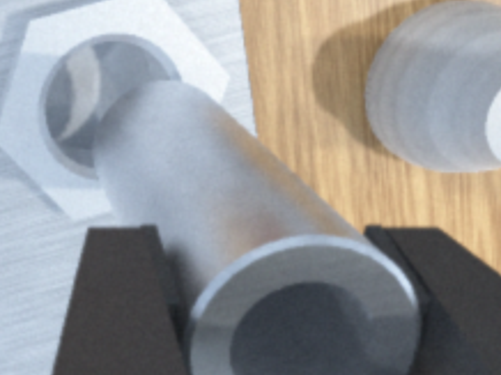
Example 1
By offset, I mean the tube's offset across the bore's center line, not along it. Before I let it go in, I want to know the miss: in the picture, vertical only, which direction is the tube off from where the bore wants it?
Down

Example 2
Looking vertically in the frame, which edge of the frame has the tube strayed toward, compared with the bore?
The bottom edge

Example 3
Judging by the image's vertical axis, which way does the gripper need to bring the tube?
Up

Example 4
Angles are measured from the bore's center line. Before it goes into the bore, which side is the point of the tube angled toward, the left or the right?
It's angled toward the right.

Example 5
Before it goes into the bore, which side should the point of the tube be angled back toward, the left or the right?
It should be angled back toward the left.

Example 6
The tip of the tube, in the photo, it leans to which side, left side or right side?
right

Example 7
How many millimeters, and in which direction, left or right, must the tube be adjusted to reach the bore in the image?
7.4 mm, left

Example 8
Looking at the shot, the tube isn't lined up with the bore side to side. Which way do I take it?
Left
